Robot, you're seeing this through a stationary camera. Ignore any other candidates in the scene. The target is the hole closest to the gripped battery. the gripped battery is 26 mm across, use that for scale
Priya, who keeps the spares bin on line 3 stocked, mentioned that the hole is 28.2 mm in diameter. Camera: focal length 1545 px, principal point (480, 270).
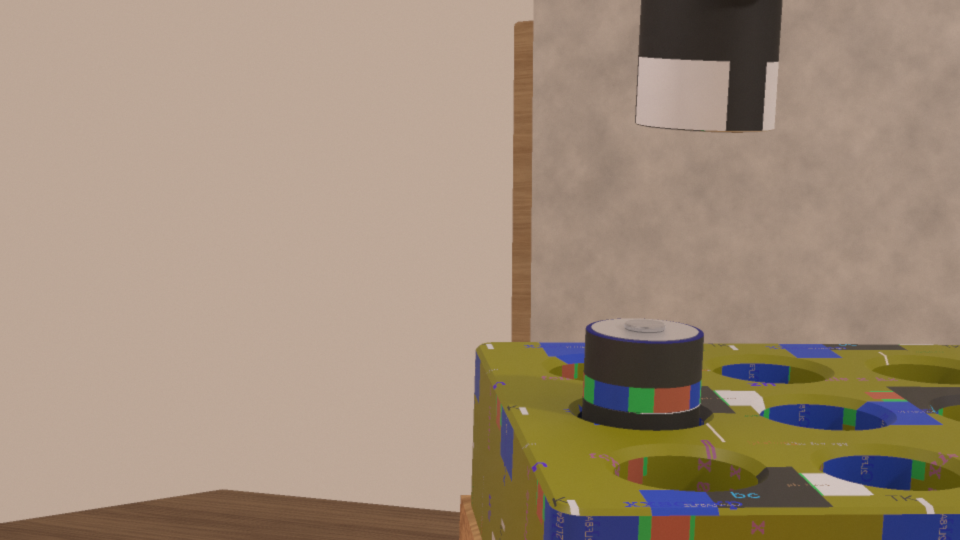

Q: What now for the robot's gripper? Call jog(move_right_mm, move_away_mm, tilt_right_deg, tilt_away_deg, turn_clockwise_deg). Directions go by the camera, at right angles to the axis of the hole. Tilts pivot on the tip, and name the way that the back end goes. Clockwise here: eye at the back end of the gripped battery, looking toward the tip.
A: jog(0.0, 0.1, 0, 0, 0)
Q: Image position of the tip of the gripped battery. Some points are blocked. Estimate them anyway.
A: (704, 127)
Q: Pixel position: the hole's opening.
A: (685, 466)
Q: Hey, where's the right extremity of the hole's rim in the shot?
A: (758, 471)
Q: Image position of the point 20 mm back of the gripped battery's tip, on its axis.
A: (710, 19)
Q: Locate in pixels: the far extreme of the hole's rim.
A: (686, 446)
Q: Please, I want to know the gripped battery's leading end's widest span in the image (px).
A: 139 px
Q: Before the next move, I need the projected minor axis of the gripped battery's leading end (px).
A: 10 px
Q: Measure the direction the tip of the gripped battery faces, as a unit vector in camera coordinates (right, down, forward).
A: [-0.03, 0.99, 0.17]
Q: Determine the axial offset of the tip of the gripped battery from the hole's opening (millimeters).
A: 66.1 mm
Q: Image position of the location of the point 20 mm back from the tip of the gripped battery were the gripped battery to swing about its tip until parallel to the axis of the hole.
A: (709, 19)
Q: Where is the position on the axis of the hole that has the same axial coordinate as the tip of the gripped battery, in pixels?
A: (704, 127)
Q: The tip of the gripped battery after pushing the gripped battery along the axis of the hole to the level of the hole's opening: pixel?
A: (685, 466)
